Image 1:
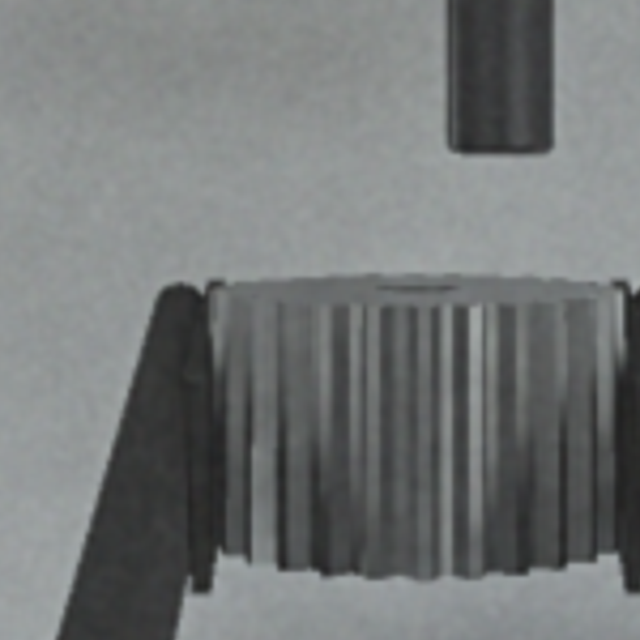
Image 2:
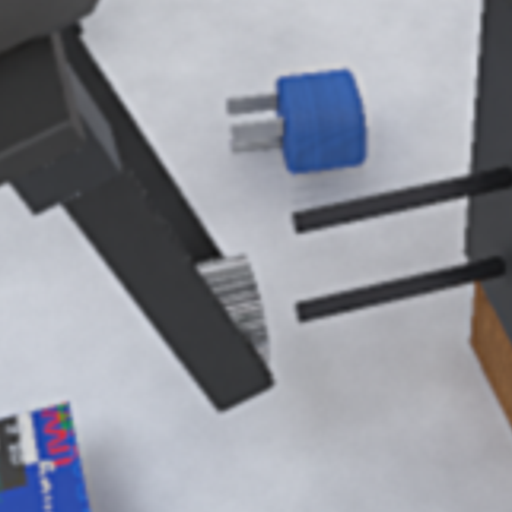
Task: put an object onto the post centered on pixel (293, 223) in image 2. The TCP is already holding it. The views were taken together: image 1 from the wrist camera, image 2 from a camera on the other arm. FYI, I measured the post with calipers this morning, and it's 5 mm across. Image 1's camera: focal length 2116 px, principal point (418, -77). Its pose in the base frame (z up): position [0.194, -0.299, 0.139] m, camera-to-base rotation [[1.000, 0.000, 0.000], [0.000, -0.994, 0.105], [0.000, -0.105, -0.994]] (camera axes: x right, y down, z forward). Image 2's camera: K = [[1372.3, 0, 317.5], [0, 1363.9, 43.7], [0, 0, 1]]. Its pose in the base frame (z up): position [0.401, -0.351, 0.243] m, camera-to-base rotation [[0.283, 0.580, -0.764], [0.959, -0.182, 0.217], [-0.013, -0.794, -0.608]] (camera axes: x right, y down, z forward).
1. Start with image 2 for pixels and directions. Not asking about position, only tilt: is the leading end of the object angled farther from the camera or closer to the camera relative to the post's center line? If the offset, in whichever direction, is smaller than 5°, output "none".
none

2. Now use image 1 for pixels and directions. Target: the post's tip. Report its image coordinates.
(504, 155)

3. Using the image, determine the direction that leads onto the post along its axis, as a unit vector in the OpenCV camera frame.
[0.00, -0.99, 0.11]

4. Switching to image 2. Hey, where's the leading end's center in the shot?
(256, 308)

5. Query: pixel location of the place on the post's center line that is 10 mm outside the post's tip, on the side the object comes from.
(248, 233)

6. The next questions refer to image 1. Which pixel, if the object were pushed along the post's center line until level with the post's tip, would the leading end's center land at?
(418, 153)

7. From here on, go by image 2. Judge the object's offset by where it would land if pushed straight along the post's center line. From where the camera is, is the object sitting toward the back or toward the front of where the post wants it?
back

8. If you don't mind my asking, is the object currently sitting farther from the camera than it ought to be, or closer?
farther

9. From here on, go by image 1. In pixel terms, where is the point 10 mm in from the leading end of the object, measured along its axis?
(418, 452)

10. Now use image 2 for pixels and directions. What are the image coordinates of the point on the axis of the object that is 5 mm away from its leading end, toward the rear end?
(234, 314)

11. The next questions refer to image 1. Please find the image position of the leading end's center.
(418, 288)

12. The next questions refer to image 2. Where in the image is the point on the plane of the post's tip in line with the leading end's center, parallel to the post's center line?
(291, 300)
